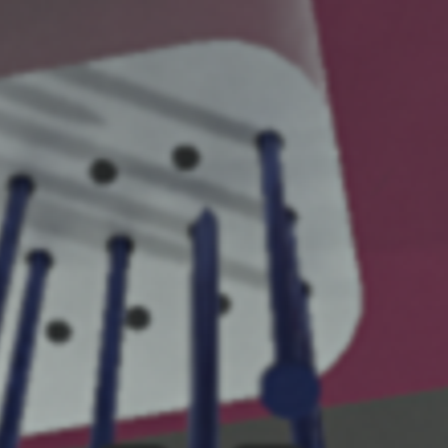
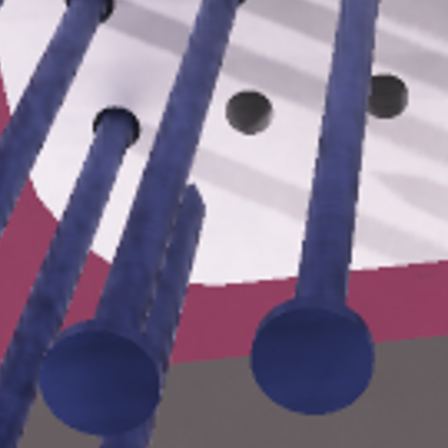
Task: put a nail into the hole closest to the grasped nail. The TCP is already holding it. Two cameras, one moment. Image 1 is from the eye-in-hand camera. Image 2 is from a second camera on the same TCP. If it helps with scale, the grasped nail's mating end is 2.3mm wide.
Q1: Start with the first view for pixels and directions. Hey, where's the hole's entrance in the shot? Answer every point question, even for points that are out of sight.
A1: (185, 157)
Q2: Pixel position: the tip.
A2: (207, 207)
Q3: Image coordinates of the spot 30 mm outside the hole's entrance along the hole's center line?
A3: (182, 292)
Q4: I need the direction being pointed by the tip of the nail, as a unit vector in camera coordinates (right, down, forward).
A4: [0.01, -0.42, 0.91]
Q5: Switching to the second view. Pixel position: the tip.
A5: (193, 184)
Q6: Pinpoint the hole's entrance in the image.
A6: (249, 112)
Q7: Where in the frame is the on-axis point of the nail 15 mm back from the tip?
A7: (161, 304)
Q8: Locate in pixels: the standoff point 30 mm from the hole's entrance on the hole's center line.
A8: (194, 336)
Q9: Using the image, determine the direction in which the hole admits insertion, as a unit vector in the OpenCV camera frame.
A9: [0.06, -0.41, 0.91]
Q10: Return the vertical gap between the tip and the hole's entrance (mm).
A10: 11.9
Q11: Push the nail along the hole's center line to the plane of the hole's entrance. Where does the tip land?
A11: (215, 108)
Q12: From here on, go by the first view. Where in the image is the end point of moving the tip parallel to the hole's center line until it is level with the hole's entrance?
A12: (207, 159)
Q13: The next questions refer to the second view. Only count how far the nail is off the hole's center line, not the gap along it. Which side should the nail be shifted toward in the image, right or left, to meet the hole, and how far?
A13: Right, 2.2 mm
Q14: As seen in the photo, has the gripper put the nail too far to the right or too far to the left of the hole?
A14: It has put it too far to the left.
